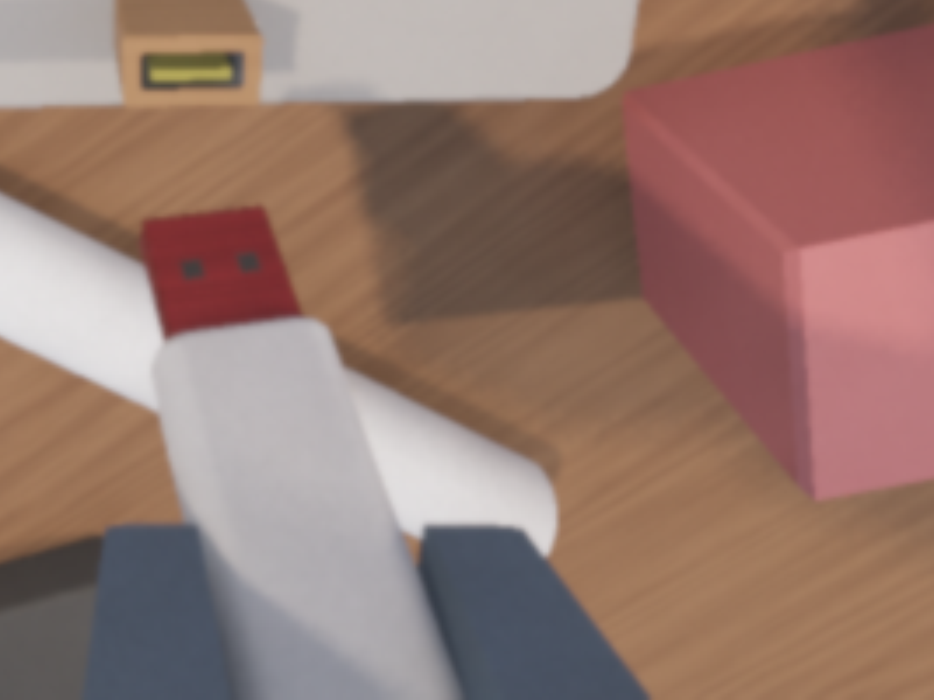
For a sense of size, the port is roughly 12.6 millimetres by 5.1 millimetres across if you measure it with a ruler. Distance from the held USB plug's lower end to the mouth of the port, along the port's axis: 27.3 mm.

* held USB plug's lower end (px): (200, 223)
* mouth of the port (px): (192, 70)
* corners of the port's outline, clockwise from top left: (140, 52), (245, 50), (243, 89), (140, 90)
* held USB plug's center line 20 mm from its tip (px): (265, 442)
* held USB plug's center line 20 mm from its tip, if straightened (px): (239, 378)
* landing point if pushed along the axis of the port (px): (166, 87)

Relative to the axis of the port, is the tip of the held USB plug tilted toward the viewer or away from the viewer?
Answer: toward

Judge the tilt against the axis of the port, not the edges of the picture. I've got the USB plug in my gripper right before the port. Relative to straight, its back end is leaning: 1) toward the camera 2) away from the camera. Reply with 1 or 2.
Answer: 2

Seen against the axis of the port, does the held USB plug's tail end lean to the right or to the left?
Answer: right

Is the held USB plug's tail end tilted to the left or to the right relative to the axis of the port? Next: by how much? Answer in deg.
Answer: right, 1.8°

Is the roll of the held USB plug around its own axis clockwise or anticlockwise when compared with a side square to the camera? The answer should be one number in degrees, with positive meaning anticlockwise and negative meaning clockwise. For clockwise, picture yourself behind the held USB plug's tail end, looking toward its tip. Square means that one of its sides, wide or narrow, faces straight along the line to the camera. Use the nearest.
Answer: -16.4

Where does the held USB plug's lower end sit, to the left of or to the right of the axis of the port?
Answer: left

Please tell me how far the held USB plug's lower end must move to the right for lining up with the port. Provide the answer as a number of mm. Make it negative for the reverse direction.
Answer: +3.5

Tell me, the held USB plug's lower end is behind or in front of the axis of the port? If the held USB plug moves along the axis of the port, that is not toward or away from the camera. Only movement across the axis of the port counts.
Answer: behind
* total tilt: 25.3°
